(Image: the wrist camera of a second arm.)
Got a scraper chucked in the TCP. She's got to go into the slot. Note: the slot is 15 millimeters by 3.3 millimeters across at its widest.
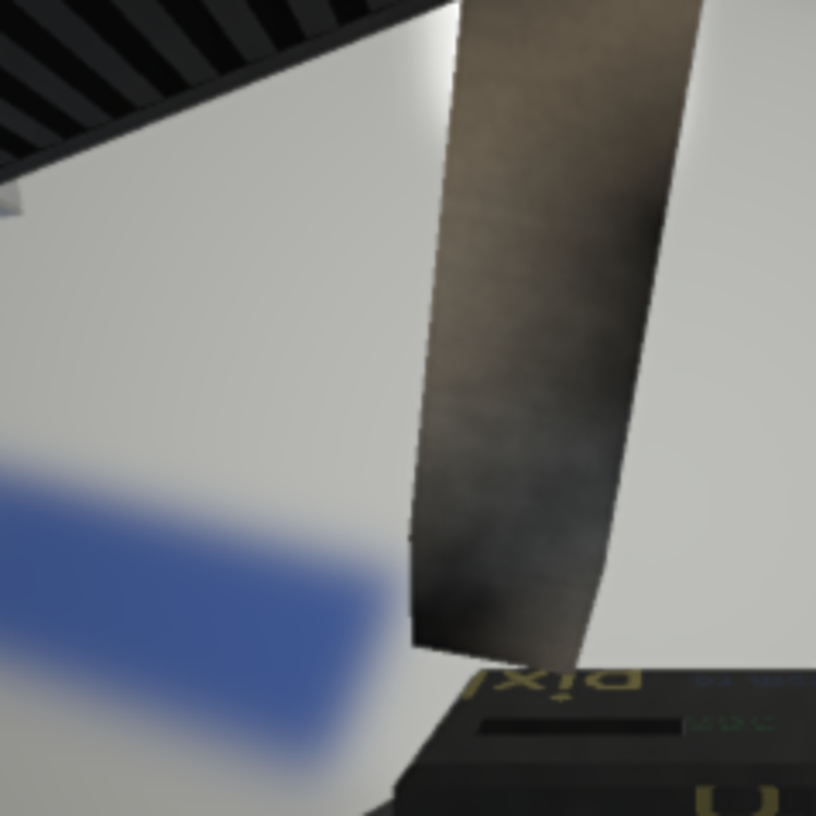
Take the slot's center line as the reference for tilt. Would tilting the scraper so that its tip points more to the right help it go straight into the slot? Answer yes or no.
yes
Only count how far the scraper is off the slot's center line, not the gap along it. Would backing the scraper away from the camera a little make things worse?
No
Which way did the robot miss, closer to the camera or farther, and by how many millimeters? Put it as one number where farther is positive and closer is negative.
-2.0 mm
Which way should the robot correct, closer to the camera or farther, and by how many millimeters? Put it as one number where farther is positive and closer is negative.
+2.0 mm
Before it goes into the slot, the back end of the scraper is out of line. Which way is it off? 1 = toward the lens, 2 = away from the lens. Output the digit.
1
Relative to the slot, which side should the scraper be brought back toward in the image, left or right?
Right
